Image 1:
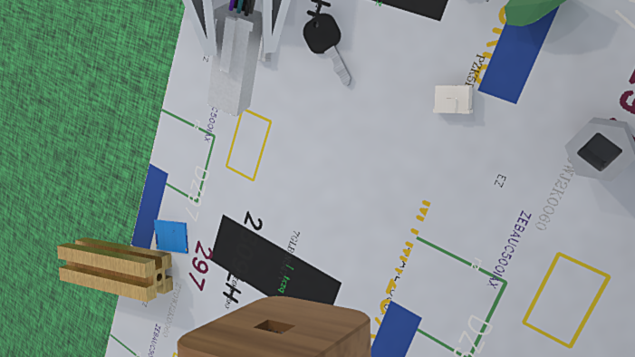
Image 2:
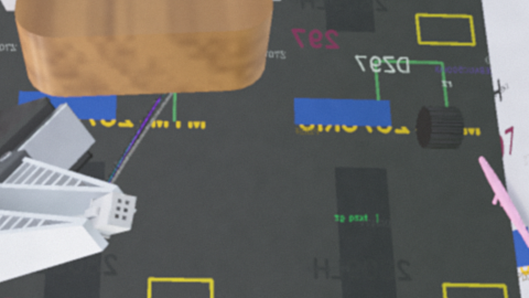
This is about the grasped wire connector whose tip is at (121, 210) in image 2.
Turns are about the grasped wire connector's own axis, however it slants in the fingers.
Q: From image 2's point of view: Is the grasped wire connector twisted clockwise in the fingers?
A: No
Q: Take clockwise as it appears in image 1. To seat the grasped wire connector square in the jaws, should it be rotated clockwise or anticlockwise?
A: Anticlockwise
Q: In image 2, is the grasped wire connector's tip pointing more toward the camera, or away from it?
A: Toward
